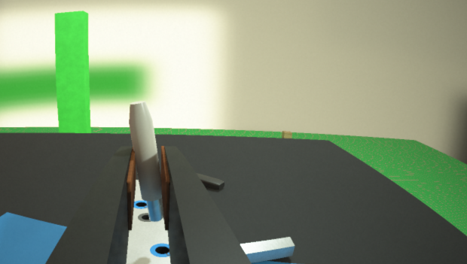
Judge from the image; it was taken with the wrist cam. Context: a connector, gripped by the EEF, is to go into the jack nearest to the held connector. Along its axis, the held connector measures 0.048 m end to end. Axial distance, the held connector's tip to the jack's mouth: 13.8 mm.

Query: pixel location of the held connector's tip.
(156, 220)
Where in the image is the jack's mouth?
(162, 250)
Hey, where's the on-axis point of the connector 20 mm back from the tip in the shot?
(149, 175)
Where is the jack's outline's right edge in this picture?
(169, 250)
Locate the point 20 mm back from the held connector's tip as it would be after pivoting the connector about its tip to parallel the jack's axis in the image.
(156, 174)
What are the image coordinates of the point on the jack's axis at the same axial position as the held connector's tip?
(163, 222)
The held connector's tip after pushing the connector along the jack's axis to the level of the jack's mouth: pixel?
(155, 247)
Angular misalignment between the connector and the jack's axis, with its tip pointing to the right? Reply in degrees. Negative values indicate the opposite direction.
+8.4
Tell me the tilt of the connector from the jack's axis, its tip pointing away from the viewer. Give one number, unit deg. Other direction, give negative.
+0.7
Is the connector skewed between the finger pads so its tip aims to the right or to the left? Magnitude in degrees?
8.5° right
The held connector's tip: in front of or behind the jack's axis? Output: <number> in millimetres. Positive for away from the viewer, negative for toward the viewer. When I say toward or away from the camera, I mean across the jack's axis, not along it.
+2
